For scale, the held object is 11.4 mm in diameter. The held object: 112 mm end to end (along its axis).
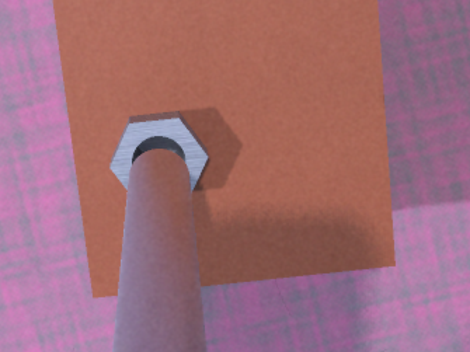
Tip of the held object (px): (159, 178)
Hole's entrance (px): (158, 162)
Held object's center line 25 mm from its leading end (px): (159, 221)
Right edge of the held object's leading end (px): (189, 178)
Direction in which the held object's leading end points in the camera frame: [0.00, -0.24, 0.97]
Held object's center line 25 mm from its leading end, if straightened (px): (159, 220)
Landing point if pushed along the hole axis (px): (159, 127)

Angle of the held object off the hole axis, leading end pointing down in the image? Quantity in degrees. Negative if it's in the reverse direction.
-1

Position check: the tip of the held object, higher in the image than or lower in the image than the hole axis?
Higher

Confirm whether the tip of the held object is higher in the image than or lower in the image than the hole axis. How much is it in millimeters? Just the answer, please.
8.1 mm higher

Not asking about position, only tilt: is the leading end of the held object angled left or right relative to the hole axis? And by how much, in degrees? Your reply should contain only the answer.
0 degrees
